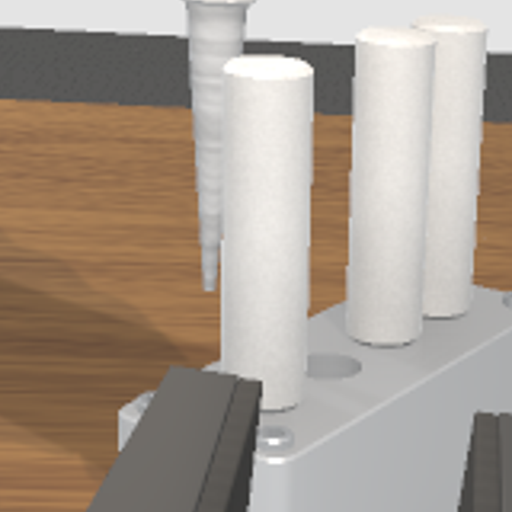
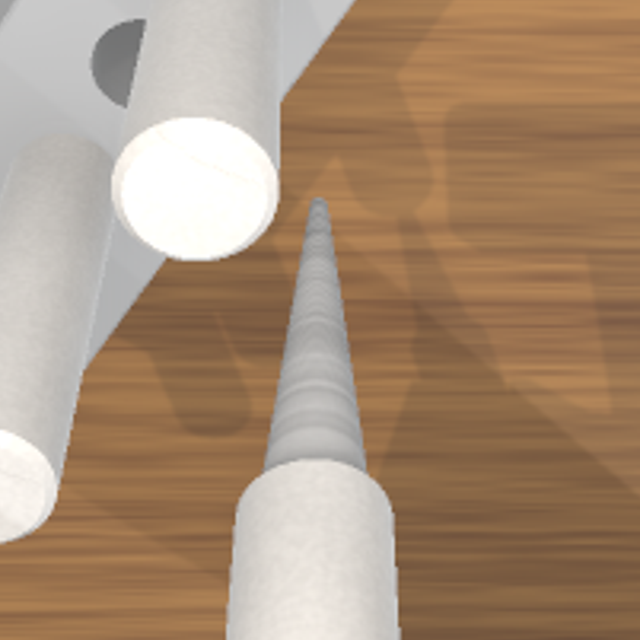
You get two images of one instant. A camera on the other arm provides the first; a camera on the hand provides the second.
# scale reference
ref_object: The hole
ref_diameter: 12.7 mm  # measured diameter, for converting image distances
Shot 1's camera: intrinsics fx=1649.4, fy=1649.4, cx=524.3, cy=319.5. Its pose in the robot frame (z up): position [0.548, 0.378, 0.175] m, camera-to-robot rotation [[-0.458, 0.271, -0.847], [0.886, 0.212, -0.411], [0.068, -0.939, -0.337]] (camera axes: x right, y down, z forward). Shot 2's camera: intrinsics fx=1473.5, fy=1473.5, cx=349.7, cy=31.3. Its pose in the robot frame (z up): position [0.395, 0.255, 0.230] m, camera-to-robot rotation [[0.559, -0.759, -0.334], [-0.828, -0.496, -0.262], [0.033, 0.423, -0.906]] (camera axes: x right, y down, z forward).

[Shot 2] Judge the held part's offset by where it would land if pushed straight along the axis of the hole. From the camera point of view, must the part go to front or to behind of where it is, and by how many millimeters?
To front, 13 mm
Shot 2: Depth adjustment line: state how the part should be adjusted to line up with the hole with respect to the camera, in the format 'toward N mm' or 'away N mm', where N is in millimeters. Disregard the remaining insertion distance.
toward 13 mm
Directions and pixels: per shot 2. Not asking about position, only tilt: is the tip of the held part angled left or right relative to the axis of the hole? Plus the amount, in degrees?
Right, 1°
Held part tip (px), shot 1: [209, 289]
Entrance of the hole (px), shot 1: [326, 366]
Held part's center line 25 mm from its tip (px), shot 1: [212, 158]
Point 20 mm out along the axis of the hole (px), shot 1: [329, 260]
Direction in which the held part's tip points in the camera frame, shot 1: [-0.09, 0.94, 0.34]
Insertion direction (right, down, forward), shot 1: [-0.07, 0.94, 0.34]
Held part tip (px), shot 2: [318, 204]
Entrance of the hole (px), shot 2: [142, 66]
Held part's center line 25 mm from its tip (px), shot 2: [317, 326]
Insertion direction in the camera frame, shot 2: [-0.03, -0.42, 0.91]
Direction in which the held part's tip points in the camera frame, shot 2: [-0.01, -0.42, 0.91]
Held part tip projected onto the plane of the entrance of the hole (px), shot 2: [317, 169]
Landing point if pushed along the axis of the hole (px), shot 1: [209, 333]
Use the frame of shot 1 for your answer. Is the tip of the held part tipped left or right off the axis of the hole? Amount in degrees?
Left, 1°
